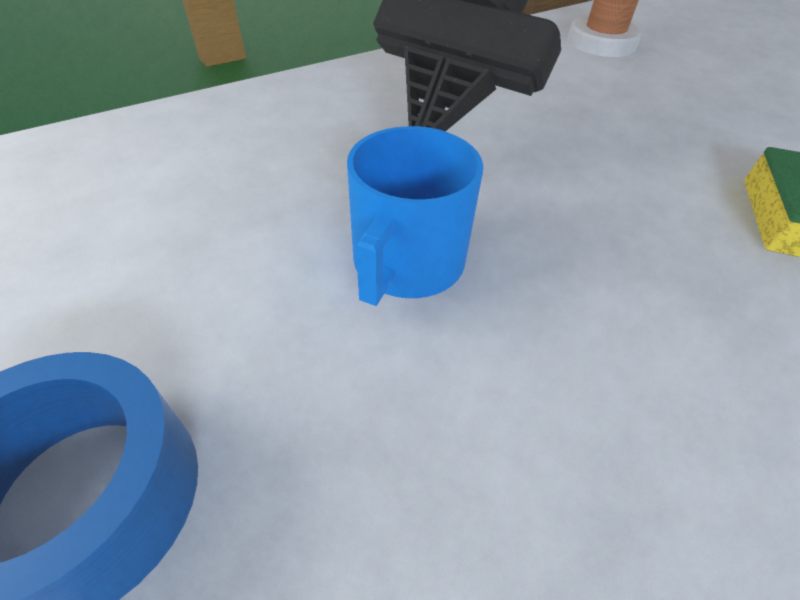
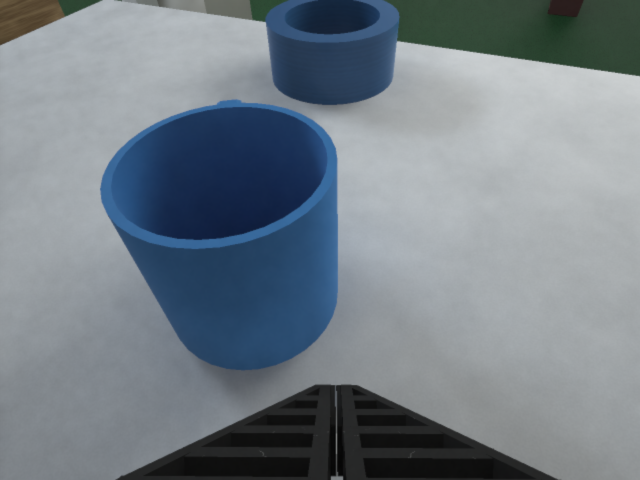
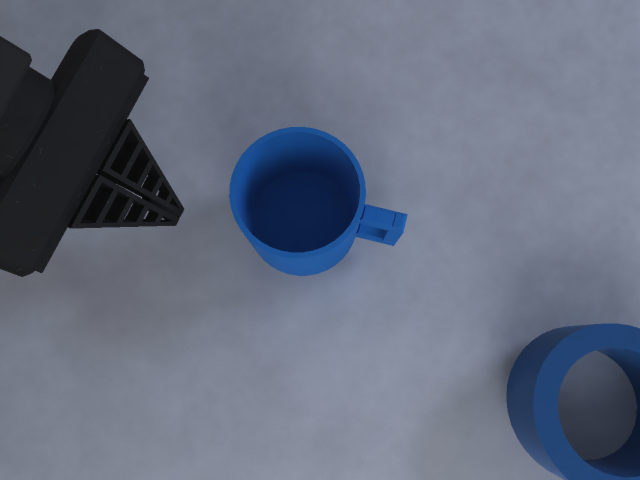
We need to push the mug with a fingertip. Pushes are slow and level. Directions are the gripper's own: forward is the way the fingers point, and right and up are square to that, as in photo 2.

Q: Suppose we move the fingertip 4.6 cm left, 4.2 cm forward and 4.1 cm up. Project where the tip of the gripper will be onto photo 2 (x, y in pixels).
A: [217, 256]

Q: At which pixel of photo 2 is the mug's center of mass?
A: [243, 238]

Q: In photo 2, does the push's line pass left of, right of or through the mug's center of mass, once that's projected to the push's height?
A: Left of it

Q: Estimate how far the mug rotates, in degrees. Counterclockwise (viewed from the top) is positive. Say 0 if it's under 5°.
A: -21
